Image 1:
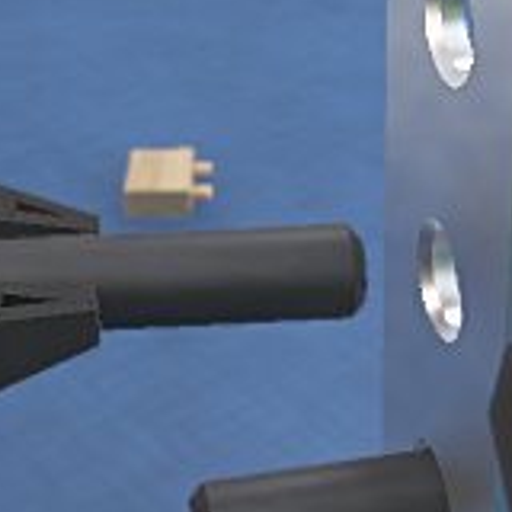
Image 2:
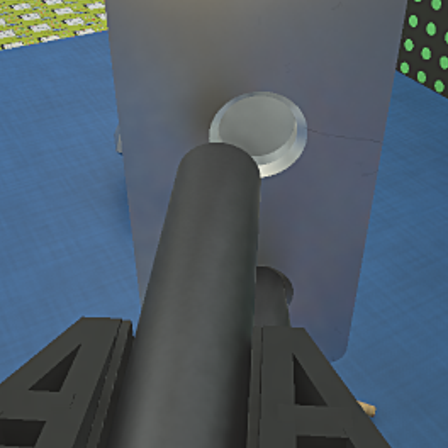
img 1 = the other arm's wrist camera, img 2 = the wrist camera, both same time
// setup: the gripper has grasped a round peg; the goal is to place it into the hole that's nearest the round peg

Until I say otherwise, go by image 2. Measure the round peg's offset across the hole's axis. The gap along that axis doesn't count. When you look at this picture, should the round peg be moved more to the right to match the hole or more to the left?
right
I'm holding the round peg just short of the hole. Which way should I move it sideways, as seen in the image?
Right.
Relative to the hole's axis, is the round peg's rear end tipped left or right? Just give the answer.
Left
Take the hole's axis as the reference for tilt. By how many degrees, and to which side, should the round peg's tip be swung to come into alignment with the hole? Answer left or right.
7 degrees, left
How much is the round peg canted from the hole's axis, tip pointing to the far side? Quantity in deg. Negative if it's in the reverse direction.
2
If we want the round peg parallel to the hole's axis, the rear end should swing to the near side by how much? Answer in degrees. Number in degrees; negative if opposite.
-2
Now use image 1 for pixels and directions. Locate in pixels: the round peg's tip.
(361, 270)
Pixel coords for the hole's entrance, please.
(438, 279)
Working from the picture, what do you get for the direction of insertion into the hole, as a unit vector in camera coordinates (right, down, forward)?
[0.99, -0.12, 0.09]
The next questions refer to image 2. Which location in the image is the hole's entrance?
(258, 136)
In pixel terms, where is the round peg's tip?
(219, 172)
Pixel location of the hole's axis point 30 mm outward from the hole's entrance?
(278, 248)
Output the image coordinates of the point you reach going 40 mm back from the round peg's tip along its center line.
(190, 362)
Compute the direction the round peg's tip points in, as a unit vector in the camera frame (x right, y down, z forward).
[0.06, -0.59, 0.81]
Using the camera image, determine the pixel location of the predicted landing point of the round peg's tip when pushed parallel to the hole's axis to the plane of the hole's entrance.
(217, 144)
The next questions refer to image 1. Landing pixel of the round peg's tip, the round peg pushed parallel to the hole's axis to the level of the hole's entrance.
(421, 261)
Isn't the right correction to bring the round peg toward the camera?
Yes
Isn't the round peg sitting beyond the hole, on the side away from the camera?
Yes
